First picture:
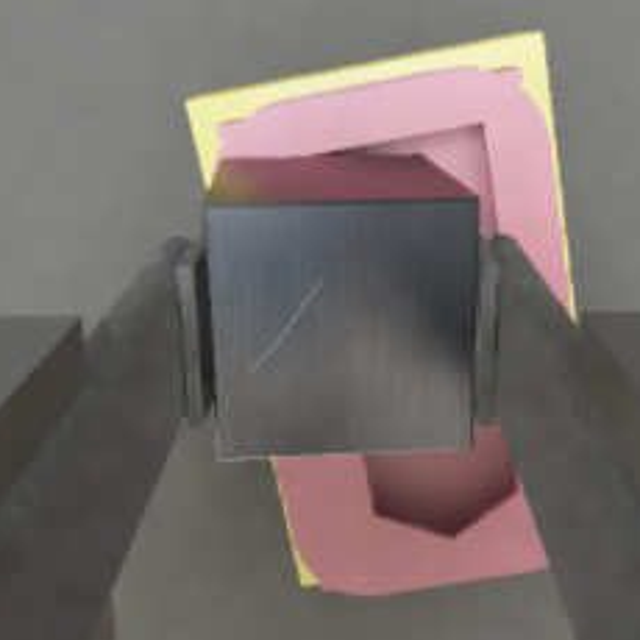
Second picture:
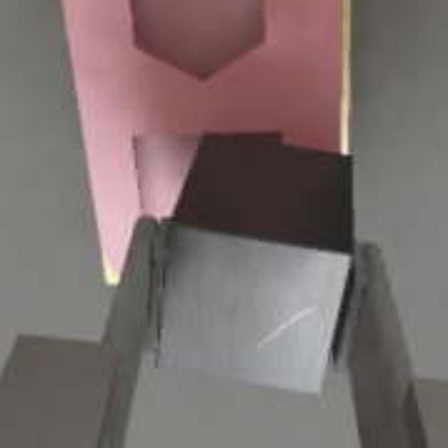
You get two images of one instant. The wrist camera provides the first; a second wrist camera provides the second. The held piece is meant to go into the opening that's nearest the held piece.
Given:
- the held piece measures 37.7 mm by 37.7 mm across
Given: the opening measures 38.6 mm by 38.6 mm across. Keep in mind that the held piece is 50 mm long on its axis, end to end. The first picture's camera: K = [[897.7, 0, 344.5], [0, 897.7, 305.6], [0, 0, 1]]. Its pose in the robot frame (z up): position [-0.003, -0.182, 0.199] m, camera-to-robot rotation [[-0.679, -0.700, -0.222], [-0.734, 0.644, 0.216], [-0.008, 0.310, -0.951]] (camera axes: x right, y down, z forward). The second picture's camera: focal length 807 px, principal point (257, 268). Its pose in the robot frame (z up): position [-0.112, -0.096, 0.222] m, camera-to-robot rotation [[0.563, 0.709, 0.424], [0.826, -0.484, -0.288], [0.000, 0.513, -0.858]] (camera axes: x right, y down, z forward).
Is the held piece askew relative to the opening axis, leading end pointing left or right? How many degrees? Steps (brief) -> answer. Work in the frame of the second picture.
Leading end at (268, 207)
30 mm back along its center line: (257, 266)
If it were straight, that would be at (269, 265)
The difference has a component of 11.9 px left
At about 4.3 px/mm, that's 11.9 / 4.3 = 2.8 mm
Its tail end leans asin(2.8 / 30) = 5° that way, so its leading end points right
Answer: 5 deg right
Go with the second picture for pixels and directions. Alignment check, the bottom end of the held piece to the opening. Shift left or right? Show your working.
Leading end at (268, 207), opening at (211, 201)
Gap along the axis ≈ 3.7 mm
Pushed straight in, it lands at (267, 201)
Its miss has a component of 56.0 px right
Scale that way ≈ 3.73 px/mm
Offset = 56.0 / 3.73 = 15.0 mm
Answer: Left
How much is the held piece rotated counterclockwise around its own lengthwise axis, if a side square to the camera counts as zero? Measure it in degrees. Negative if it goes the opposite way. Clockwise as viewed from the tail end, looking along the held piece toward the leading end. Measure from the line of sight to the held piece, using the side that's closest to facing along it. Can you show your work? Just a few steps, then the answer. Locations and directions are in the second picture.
Across its leading end, its midline runs from (199, 196) to (336, 218)
Square to the camera, that would run from (199, 195) to (336, 219)
So it's rolled about 1° counterclockwise
Answer: 1
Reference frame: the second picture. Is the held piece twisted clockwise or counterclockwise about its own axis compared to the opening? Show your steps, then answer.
Across its leading end, its midline runs from (199, 196) to (336, 218)
Matched to the opening, that would run from (199, 207) to (337, 208)
So it's rolled about 10° clockwise
Answer: Clockwise
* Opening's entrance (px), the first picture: (399, 238)
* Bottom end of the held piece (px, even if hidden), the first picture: (323, 253)
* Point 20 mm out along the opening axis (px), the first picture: (405, 265)
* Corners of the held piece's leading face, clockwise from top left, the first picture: (223, 160), (418, 155), (416, 339), (233, 346)
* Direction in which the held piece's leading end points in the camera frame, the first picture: [-0.08, -0.28, 0.96]
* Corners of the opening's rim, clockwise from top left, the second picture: (131, 136), (282, 130), (285, 260), (147, 265)
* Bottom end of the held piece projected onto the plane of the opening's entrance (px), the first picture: (324, 248)
